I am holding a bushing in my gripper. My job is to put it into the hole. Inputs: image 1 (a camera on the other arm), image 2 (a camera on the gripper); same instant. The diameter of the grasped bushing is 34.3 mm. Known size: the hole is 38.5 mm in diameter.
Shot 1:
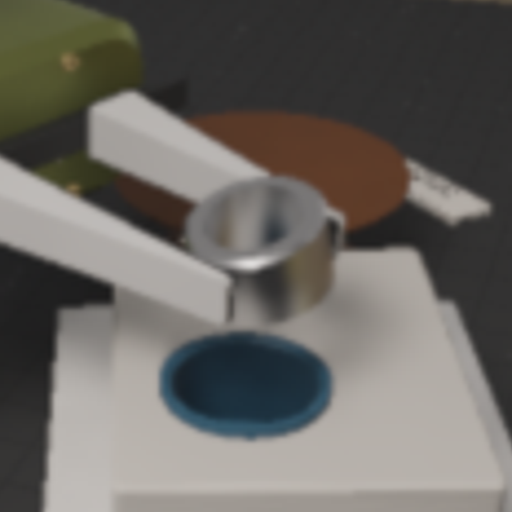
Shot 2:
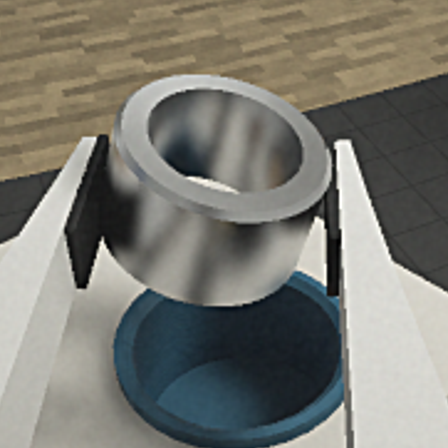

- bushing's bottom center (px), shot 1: (266, 280)
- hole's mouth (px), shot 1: (245, 377)
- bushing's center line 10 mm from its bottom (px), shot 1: (259, 248)
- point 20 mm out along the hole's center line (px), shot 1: (249, 311)
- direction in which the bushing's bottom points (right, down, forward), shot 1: [0.26, 0.67, 0.69]
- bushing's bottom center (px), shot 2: (200, 226)
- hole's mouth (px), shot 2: (235, 341)
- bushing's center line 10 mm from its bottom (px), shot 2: (212, 183)
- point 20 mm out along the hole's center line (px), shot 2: (229, 265)
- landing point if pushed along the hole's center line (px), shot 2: (211, 336)
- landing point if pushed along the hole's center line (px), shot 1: (260, 372)

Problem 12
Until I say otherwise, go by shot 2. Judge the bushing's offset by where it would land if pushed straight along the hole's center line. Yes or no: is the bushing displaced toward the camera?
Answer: No

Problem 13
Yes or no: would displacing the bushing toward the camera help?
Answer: Yes

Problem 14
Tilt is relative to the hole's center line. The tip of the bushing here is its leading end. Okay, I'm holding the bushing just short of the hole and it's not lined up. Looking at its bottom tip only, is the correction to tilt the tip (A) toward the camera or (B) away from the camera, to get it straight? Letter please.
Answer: A

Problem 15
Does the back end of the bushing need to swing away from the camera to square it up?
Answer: Yes
